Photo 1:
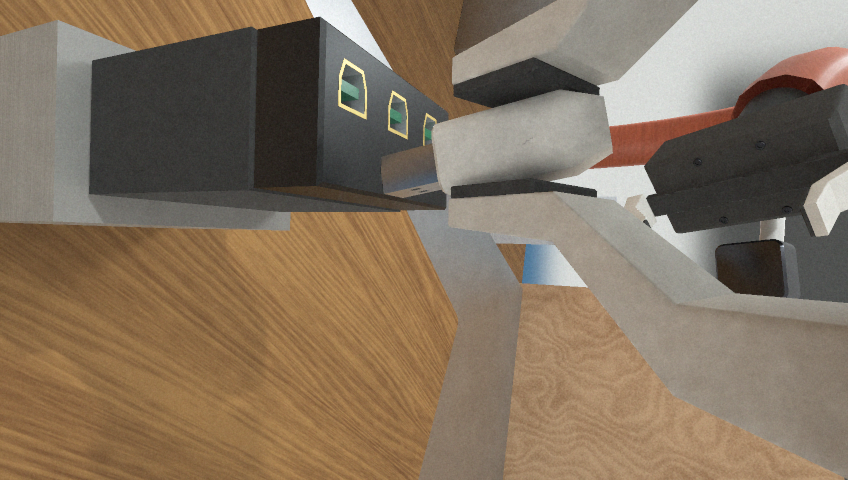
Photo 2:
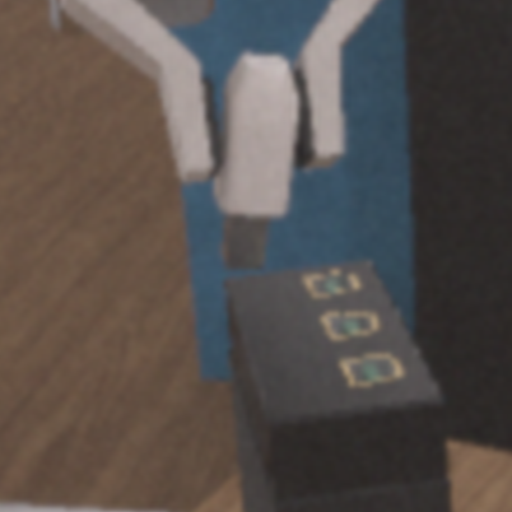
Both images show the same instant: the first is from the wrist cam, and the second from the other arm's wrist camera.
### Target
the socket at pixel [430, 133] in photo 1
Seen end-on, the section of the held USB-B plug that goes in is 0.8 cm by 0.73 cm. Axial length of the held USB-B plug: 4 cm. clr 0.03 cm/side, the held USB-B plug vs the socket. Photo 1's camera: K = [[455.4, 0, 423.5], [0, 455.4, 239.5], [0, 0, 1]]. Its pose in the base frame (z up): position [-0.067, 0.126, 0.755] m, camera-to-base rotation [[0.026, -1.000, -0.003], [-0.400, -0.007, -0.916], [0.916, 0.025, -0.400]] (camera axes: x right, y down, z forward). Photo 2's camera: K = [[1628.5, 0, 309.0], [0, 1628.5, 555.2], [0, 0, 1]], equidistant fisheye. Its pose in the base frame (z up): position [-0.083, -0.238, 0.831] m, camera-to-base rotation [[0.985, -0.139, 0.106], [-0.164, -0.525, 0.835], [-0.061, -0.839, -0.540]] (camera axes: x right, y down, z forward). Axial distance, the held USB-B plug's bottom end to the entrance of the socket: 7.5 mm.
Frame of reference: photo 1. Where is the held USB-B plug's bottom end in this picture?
(390, 177)

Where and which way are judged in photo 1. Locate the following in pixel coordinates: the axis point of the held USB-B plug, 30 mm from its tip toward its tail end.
(547, 140)

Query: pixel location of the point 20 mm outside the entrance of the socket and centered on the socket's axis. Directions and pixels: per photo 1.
(502, 128)

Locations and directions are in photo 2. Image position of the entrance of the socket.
(372, 369)

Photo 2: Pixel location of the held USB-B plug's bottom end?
(242, 262)

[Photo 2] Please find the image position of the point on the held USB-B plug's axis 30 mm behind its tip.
(259, 111)

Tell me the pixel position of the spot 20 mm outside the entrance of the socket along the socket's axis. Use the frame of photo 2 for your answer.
(367, 262)

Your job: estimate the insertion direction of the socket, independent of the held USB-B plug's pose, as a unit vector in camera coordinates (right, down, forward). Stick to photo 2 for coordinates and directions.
[0.06, 0.84, 0.54]

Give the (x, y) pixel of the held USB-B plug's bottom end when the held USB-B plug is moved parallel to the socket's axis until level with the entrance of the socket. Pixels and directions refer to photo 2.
(245, 298)

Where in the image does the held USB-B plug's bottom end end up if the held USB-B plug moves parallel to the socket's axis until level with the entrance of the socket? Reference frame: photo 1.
(357, 178)

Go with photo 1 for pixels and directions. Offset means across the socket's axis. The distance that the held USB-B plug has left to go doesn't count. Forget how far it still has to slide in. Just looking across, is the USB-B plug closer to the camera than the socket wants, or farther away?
closer

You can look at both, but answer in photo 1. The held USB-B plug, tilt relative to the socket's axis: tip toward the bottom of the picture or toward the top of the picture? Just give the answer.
down

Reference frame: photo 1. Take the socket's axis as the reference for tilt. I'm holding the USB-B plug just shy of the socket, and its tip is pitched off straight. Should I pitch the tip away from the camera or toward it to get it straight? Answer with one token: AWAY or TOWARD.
AWAY

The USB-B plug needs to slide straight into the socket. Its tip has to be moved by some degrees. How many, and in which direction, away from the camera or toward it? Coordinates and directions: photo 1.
3 degrees, away from the camera.

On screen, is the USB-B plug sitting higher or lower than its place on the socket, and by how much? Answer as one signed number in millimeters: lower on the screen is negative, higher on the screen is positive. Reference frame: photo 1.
-9.3 mm

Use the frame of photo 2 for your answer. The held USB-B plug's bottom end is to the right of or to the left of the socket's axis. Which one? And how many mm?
left, 22.1 mm

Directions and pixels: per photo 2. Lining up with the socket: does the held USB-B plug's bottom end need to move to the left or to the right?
right
